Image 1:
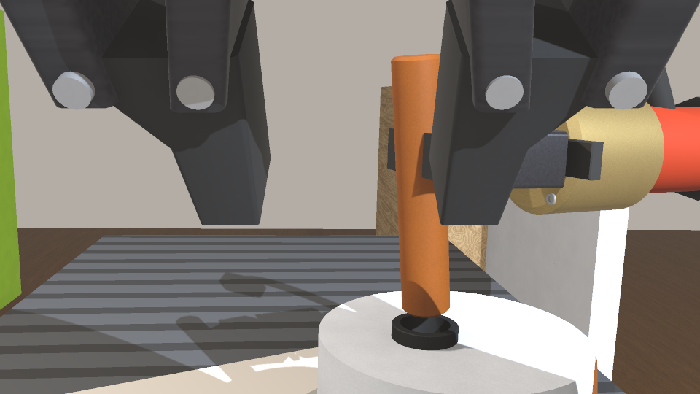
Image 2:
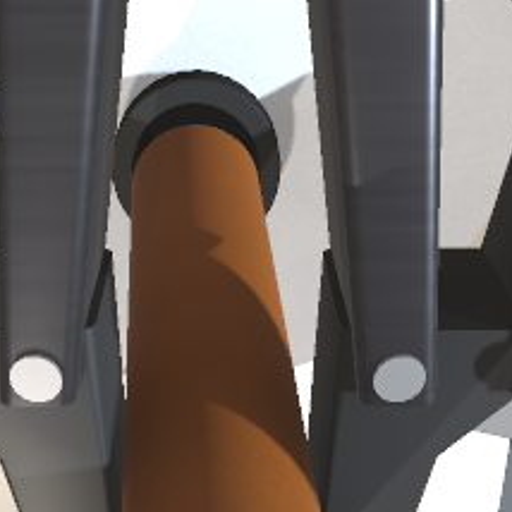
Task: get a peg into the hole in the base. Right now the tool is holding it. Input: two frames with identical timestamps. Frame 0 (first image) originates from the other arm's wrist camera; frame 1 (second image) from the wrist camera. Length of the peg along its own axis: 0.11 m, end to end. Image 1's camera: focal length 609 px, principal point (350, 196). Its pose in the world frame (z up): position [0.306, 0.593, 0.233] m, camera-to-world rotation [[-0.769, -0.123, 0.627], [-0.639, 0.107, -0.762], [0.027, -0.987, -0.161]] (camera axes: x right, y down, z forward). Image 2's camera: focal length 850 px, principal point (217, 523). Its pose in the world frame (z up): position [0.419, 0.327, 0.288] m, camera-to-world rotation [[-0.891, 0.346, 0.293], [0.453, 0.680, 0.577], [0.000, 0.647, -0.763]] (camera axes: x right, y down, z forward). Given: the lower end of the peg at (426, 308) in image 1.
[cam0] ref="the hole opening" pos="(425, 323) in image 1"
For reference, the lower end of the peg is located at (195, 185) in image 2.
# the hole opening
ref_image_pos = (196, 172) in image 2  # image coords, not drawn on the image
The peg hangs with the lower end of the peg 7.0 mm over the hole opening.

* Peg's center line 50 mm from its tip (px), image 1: (422, 200)
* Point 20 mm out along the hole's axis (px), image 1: (427, 280)
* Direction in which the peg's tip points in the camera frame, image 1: [0.06, 0.96, 0.26]
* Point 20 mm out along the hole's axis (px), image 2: (193, 214)
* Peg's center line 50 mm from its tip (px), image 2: (208, 364)
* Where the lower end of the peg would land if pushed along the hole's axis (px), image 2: (195, 171)
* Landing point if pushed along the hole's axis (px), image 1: (425, 323)
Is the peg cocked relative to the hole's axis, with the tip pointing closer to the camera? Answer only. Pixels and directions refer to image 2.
Yes
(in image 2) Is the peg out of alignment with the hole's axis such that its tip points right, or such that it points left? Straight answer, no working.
Left
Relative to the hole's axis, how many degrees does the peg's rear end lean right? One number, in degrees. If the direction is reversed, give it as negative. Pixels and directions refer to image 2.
4
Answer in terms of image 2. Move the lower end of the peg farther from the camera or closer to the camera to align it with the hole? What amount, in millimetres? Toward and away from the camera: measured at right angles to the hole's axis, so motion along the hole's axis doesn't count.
Farther, 0.1 mm
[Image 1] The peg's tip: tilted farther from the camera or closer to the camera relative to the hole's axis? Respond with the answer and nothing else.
Farther
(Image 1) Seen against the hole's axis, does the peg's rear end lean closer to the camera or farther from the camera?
Closer
